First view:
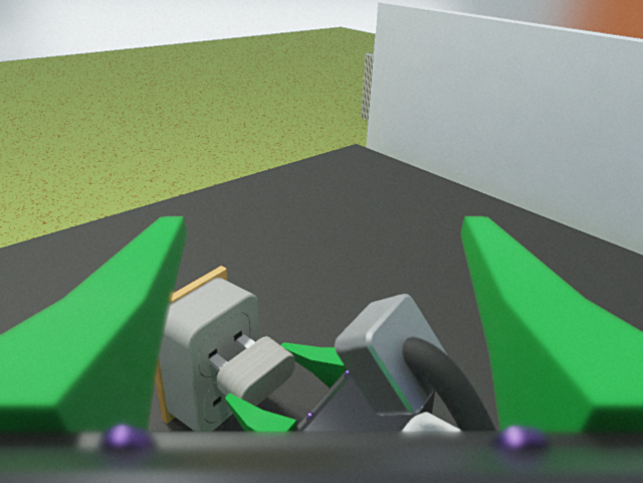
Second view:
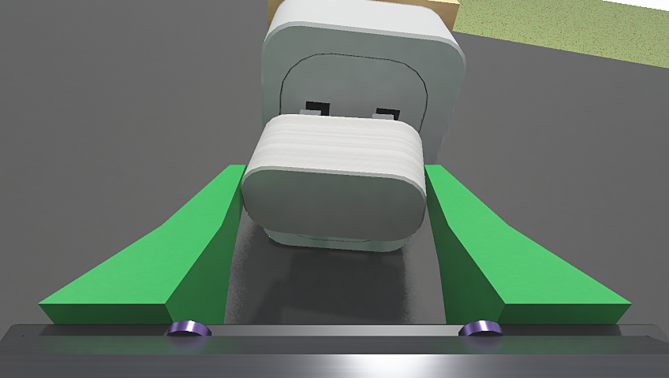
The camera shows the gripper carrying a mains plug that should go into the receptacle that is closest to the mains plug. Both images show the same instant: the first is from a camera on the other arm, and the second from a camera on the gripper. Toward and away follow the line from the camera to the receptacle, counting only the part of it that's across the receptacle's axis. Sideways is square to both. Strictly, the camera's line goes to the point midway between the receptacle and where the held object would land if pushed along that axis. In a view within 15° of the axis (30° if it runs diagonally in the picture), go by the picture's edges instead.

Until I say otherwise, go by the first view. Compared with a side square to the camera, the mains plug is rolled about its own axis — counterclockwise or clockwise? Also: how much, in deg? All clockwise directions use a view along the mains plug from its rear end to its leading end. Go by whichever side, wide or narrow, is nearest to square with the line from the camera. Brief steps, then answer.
Across its leading end, its midline runs from (208, 361) to (244, 336)
Square to the camera, that would run from (212, 366) to (241, 330)
So it's rolled about 27° clockwise
=> clockwise, 27°
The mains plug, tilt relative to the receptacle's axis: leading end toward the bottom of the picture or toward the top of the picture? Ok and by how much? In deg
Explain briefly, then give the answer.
Leading end at (226, 348)
30 mm back along its center line: (258, 374)
If it were straight, that would be at (262, 369)
The difference has a component of 6.1 px toward the bottom of the picture
At about 1.73 px/mm, that's 6.1 / 1.73 = 3.5 mm
Its rear end leans asin(3.5 / 30) = 7° that way, so its leading end points toward the top of the picture
=> up, 7°
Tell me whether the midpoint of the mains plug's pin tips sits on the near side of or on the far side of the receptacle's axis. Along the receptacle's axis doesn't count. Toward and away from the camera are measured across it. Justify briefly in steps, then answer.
The first view: leading end at (226, 348), receptacle at (225, 344)
The second view: leading end at (346, 116), receptacle at (352, 112)
Let g be the gap along the axis, d the offset away from the first view's camera, and s the offset downward in the first view
s ≈ 1.5 mm
In the first view it looks 1.8 mm out along the axis: 0.83 g + 0.56 d = 1.8
In the second view it looks 1.1 mm out along the axis: 0.49 g + 0.78 d + 0.39 s = 1.1
Solving: g = 3.0 mm, d = -1.2 mm
=> near side
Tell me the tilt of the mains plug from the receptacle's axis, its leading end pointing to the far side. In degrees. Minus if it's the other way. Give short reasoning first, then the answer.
Leading end at (226, 348)
30 mm back along its center line: (258, 374)
If it were straight, that would be at (262, 369)
The difference has a component of 0.5 px to the near side
At about 0.82 px/mm, that's 0.5 / 0.82 = 0.6 mm
Its rear end leans asin(0.6 / 30) = 1° that way, so its leading end points to the far side
=> 1
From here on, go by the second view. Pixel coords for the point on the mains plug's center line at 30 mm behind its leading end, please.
(335, 180)
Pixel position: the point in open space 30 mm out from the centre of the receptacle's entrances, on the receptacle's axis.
(356, 171)
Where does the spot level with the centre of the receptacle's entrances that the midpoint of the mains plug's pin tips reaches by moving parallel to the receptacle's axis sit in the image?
(346, 112)
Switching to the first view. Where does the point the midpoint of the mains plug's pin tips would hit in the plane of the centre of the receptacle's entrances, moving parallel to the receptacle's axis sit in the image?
(223, 346)
